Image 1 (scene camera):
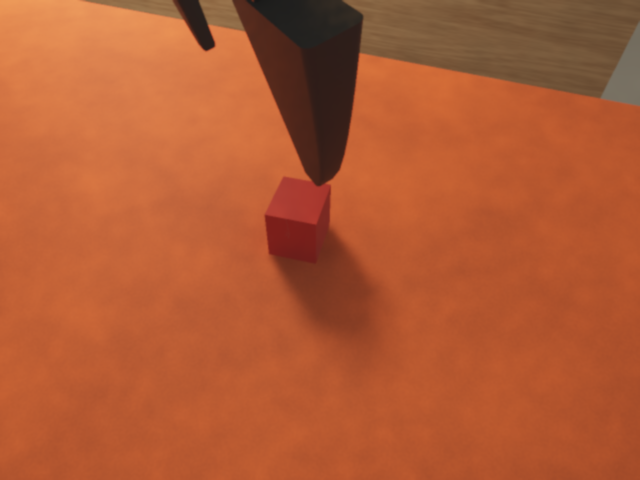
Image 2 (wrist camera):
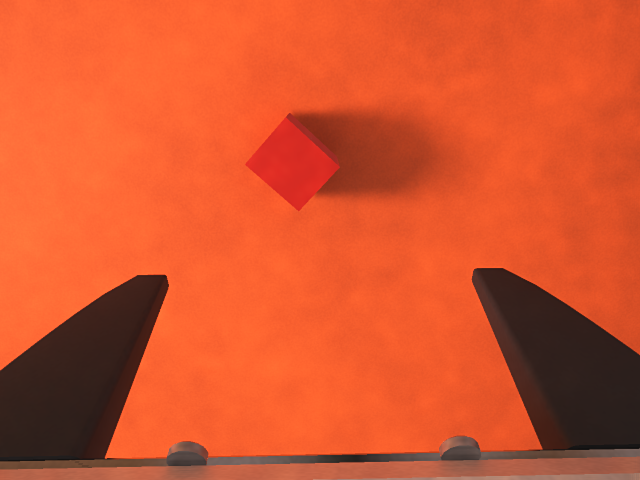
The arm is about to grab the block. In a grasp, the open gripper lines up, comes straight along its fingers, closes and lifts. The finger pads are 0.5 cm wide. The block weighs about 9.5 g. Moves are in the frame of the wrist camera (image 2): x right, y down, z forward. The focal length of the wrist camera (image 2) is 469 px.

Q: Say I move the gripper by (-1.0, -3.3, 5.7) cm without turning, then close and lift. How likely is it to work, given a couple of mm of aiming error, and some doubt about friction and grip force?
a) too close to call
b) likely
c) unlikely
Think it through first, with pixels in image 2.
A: Open fingertips: (192, 171) and (392, 167)
Their height above the table: 1.0 cm
Way in: clear.
The fingers overlap it by 1.4 cm from their tips.
They meet a corner or a slope.
That's too steep for friction to hold.
Answer: c

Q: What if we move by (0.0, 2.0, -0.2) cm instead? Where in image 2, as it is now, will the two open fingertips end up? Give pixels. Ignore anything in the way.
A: (165, 369) and (474, 363)

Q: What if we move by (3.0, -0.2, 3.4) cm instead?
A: (302, 264) and (533, 259)
